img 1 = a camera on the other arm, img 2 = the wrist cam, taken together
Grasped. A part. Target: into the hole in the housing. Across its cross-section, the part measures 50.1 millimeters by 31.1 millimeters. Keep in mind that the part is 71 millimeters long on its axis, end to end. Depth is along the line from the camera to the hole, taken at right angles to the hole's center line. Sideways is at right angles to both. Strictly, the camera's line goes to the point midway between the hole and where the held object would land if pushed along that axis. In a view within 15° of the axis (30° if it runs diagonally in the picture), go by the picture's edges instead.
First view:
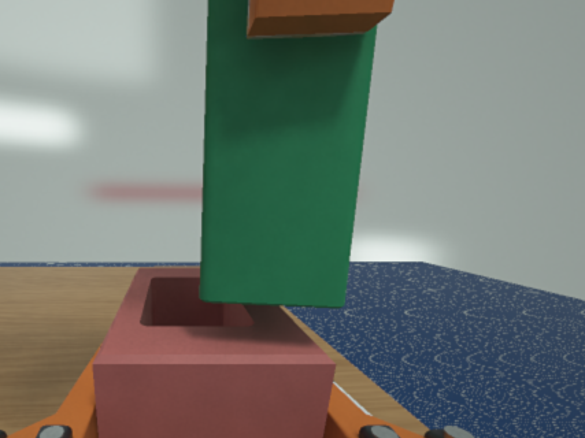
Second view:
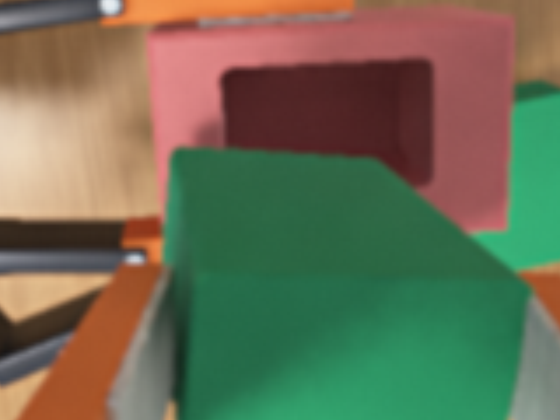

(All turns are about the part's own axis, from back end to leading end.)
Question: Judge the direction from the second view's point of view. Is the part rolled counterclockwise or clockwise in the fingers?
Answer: clockwise
